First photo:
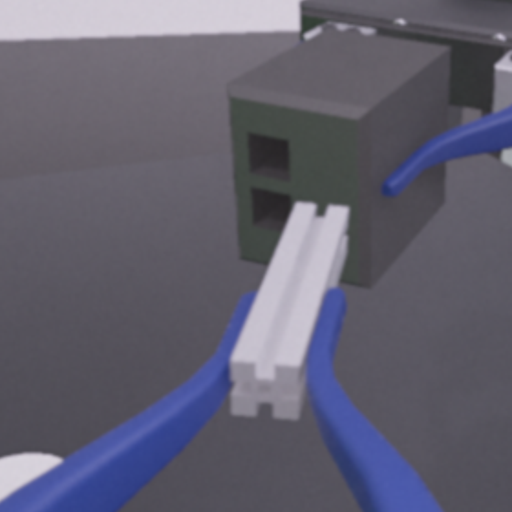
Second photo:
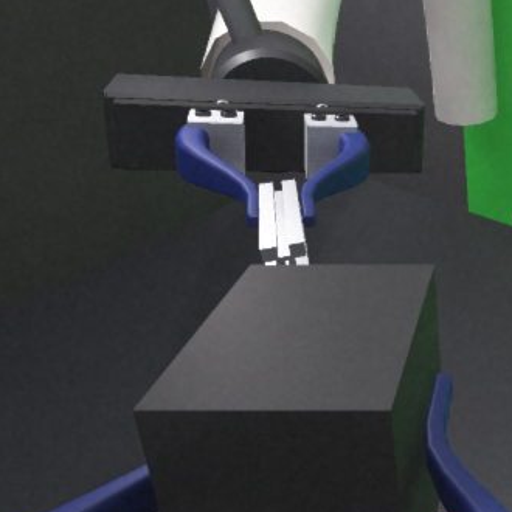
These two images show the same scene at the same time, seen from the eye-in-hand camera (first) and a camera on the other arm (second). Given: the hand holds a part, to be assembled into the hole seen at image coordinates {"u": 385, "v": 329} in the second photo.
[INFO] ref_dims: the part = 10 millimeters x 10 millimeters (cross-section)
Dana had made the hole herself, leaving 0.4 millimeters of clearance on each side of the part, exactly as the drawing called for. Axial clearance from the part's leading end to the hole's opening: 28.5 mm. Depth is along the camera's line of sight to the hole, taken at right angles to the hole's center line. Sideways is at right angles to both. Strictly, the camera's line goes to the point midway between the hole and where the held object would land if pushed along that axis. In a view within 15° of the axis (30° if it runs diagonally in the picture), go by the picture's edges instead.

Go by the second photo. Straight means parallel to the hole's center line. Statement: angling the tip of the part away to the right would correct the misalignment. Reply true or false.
false

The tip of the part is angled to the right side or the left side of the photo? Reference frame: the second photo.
It is angled to the right side.

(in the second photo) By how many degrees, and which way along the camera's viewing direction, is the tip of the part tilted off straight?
10° toward the camera

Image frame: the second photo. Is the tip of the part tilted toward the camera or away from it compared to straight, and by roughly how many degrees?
Toward the camera, 10°

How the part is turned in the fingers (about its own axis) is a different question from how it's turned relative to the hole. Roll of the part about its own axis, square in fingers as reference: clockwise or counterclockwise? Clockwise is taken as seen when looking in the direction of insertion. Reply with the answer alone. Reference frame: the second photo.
Clockwise
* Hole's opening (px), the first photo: (269, 157)
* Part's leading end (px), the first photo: (321, 227)
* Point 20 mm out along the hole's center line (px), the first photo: (220, 192)
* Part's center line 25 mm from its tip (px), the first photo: (297, 297)
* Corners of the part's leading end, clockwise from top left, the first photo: (296, 202), (348, 207), (346, 251), (295, 247)
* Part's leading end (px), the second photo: (286, 264)
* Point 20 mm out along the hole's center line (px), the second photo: (400, 287)
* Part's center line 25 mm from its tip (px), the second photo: (283, 228)
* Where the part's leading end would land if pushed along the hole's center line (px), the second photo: (246, 321)
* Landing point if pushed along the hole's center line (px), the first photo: (382, 171)
